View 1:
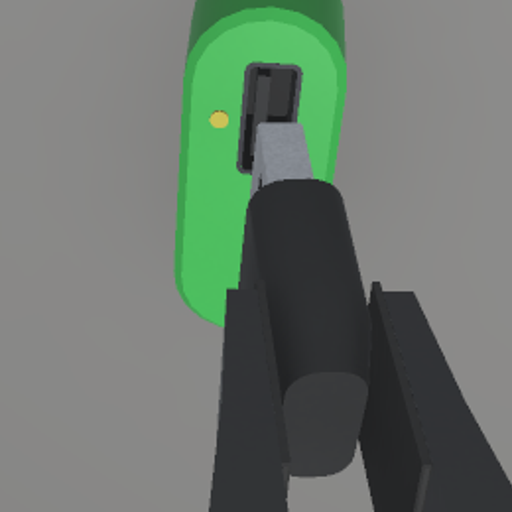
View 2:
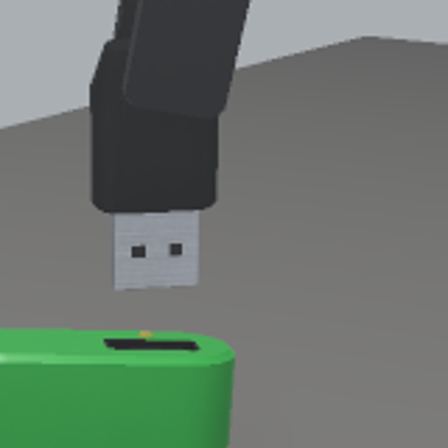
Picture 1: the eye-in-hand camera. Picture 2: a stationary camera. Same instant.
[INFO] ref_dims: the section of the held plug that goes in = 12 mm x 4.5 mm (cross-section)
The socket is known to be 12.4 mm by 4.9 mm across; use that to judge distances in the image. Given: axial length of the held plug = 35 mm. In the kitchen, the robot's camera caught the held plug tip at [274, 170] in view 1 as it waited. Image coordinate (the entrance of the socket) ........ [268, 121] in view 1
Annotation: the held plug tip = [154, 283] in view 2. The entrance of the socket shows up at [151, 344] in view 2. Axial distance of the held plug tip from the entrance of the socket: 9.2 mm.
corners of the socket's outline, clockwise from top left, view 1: [250, 66], [298, 69], [285, 172], [241, 169]
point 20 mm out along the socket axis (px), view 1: [264, 228]
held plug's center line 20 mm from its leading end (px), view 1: [298, 305]
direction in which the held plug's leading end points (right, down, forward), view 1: [-0.03, -0.75, 0.66]
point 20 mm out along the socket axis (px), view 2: [160, 207]
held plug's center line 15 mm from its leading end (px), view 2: [154, 182]
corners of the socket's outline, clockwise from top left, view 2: [106, 339], [190, 341], [197, 349], [111, 348]
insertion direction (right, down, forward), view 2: [-0.07, 0.98, 0.20]
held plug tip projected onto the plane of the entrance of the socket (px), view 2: [150, 346]
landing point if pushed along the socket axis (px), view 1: [275, 124]
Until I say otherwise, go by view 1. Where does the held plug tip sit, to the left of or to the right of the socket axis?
right
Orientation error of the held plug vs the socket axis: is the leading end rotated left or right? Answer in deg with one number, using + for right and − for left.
-7.6
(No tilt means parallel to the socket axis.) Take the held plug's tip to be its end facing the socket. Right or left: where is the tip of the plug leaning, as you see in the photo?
left
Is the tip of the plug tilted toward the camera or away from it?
toward
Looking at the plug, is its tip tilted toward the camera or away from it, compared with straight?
toward
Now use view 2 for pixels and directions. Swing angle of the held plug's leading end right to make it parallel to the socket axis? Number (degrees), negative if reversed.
-3.4
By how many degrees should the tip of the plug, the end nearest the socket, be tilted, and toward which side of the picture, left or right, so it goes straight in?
3.4° to the left
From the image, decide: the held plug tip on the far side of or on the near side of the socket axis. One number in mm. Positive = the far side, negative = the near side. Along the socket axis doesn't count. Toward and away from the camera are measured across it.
-0.8
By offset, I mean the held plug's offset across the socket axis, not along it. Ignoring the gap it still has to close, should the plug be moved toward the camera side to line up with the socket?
No
